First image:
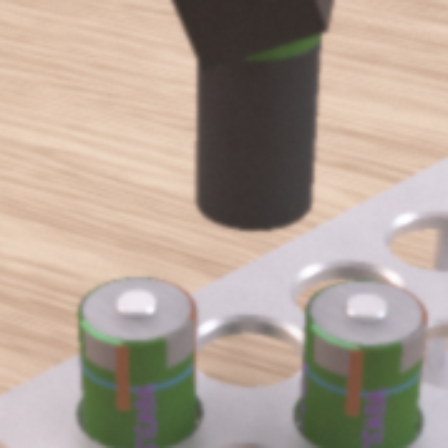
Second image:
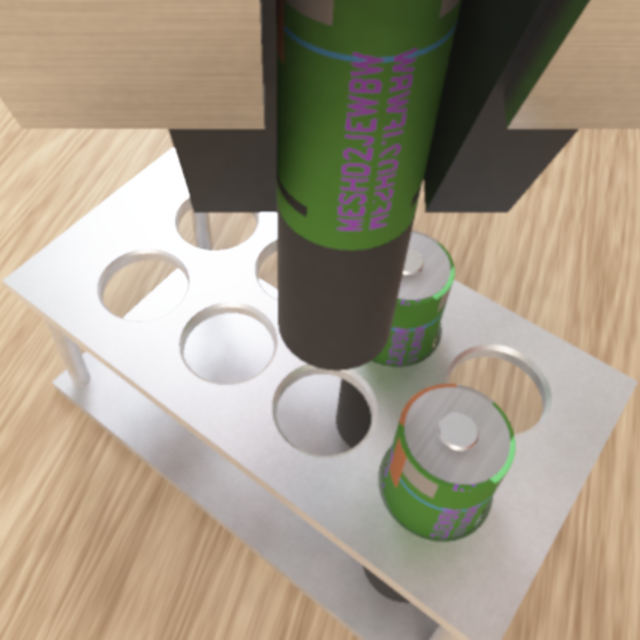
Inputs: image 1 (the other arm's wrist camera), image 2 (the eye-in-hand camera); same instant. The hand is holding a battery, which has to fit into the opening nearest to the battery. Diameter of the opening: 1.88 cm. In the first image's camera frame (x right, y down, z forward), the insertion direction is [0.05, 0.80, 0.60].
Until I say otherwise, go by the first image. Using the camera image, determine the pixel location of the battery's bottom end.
[253, 202]
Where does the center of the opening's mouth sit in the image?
[248, 349]
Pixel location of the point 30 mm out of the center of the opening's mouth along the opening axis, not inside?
[252, 195]
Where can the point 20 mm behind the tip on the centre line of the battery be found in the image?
[257, 87]
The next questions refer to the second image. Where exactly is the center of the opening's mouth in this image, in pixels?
[324, 407]
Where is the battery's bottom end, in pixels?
[333, 322]
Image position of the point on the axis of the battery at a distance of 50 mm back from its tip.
[360, 60]
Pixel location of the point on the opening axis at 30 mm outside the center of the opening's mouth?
[334, 319]
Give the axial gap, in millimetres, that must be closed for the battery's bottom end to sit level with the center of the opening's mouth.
28.7 mm
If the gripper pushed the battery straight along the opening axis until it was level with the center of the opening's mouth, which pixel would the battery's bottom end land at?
[324, 406]
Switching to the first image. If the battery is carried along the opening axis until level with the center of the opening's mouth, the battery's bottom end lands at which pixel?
[250, 349]
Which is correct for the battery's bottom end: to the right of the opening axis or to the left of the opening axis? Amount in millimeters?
right, 0.2 mm
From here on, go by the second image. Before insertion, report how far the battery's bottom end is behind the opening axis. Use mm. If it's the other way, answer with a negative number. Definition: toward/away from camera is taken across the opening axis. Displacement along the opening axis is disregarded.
0.2
